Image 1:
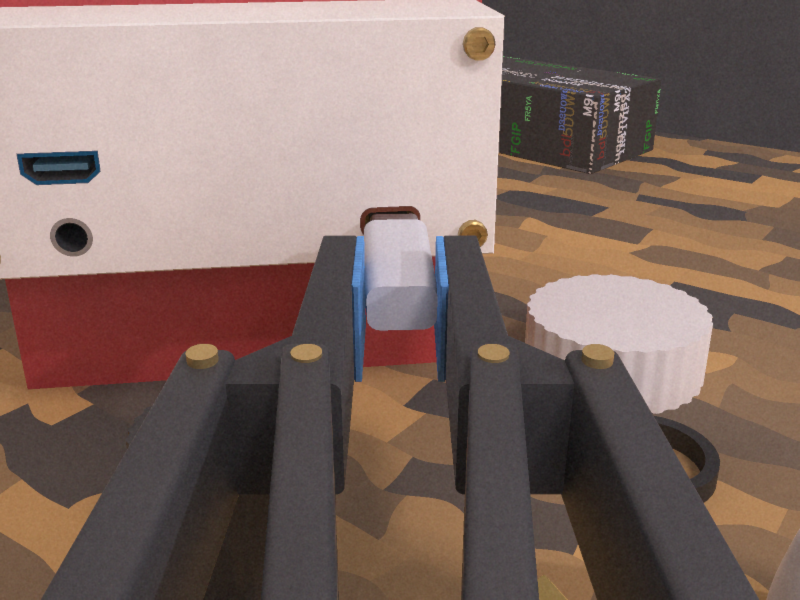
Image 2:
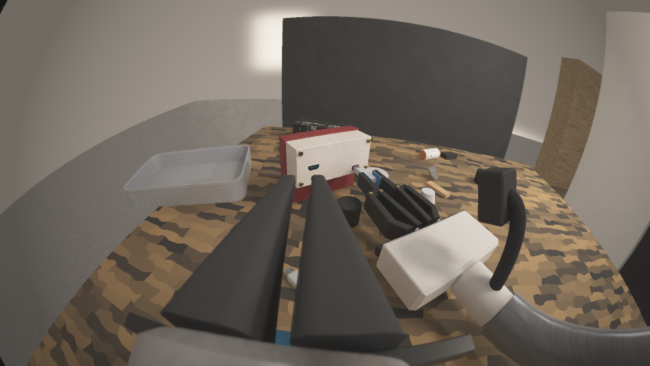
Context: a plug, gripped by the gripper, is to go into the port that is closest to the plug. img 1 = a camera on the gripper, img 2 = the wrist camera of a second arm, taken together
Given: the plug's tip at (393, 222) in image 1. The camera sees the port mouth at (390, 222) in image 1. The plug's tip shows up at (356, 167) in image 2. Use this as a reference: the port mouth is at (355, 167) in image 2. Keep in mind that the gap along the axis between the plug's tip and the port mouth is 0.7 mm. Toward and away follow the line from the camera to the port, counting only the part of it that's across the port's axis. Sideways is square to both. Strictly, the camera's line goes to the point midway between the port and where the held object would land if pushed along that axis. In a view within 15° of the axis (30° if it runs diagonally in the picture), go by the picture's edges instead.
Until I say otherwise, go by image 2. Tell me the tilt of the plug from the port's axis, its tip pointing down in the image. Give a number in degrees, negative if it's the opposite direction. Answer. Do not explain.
-5.2
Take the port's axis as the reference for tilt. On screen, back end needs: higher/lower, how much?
Higher, 5.2°
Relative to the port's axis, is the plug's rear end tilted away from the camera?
no
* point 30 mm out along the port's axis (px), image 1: (408, 273)
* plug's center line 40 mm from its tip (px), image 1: (401, 304)
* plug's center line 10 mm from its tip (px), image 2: (359, 170)
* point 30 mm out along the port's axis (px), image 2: (368, 175)
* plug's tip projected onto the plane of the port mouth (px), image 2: (355, 167)
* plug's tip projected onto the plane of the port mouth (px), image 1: (393, 221)
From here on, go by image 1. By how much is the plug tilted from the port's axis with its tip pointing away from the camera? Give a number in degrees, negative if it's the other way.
-1.0
